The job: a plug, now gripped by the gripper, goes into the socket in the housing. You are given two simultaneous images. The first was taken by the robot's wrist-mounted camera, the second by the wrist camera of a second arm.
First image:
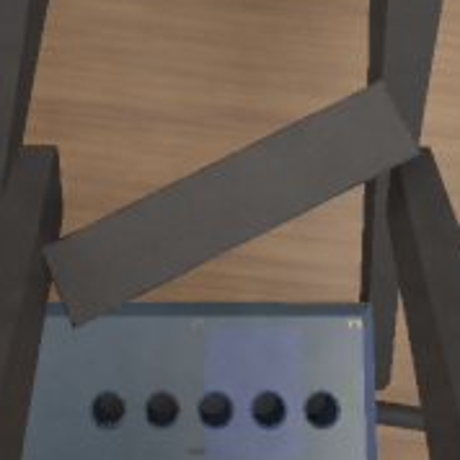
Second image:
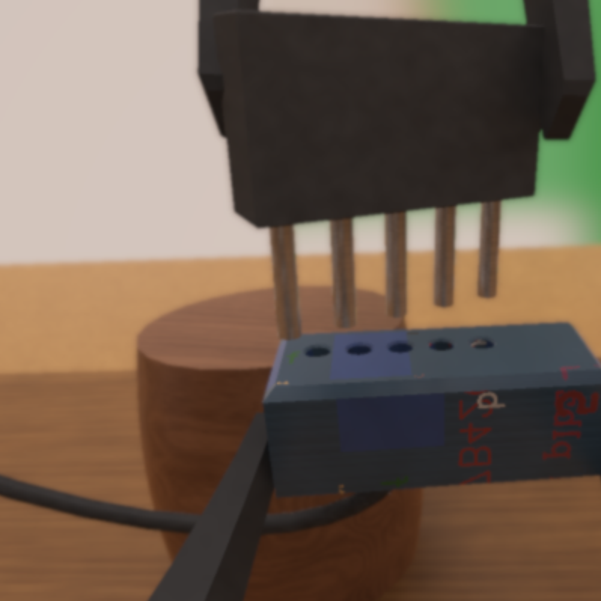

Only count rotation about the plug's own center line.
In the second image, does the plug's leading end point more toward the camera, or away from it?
Away
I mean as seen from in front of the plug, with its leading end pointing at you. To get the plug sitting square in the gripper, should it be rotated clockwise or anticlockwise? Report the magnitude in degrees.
26° anticlockwise
